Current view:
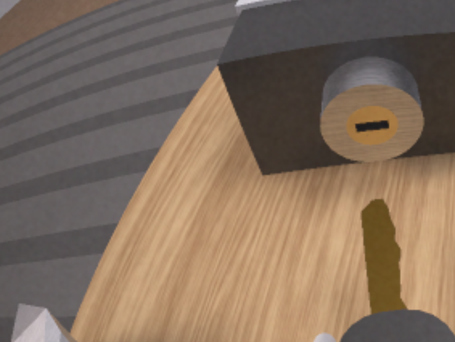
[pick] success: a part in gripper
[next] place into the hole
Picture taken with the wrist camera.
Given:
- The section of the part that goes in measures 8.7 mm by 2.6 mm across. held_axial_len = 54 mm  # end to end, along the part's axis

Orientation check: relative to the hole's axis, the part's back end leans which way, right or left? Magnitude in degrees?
right, 2 degrees

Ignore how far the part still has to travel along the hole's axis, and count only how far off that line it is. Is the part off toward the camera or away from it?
away

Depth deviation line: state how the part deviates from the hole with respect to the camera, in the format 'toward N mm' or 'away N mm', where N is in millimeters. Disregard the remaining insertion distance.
away 1 mm

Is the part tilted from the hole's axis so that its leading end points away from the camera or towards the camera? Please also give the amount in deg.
towards, 6 degrees

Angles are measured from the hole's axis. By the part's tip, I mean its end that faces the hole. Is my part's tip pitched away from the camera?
No.

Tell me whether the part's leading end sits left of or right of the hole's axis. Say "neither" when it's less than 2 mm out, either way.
neither
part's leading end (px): (377,202)
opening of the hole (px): (372,126)
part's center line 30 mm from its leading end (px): (392,320)
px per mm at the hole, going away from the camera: 2.6
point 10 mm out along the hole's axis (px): (373,150)
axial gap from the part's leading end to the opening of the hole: 27 mm
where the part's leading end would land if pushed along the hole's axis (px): (372,129)
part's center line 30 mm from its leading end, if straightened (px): (388,315)
